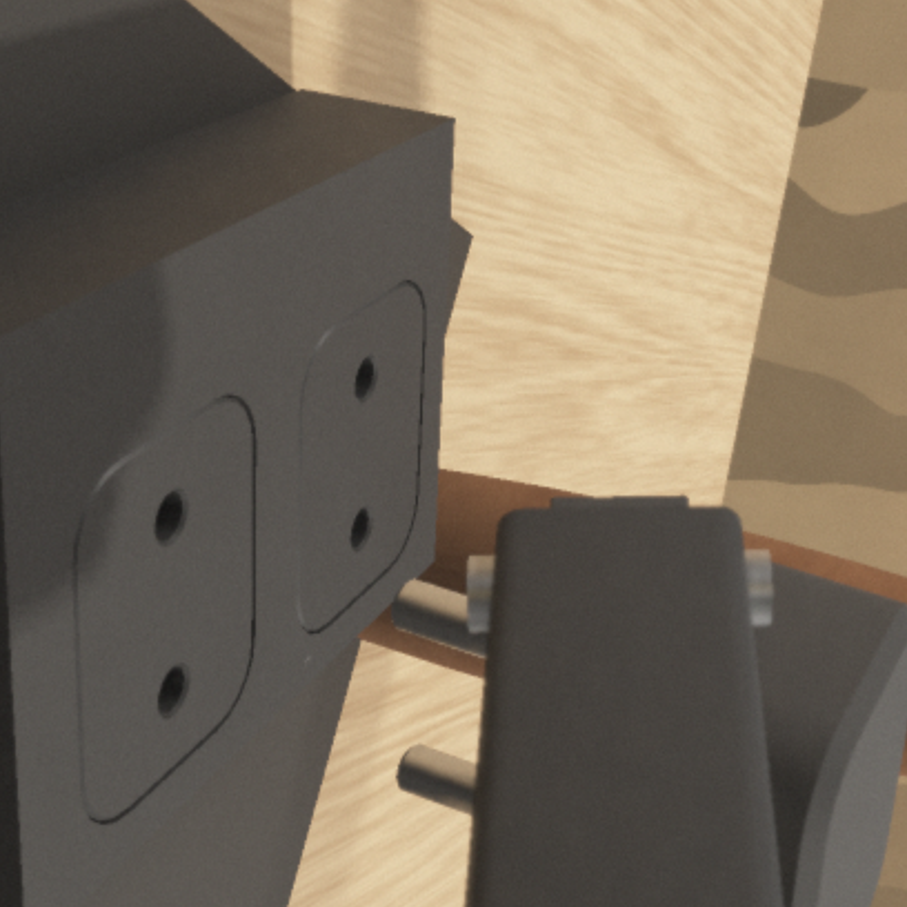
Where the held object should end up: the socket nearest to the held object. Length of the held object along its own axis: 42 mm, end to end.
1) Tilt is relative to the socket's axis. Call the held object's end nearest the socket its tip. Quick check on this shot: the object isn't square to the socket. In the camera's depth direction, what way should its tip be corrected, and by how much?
Toward the camera, 2.0°
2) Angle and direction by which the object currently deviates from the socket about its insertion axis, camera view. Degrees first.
10.3° counterclockwise
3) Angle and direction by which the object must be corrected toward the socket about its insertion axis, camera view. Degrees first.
10.3° clockwise
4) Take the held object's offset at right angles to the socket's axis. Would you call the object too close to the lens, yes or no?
Yes
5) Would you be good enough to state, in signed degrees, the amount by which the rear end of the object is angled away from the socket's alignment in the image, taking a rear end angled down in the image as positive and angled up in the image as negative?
+4.2°
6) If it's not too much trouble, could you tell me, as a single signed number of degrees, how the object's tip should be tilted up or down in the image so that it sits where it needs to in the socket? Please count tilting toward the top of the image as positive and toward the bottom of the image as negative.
-4.2°
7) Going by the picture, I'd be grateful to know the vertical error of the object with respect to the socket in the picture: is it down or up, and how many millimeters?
Down, 1.9 mm
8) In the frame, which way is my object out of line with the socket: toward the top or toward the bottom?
bottom
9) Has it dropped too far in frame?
Yes
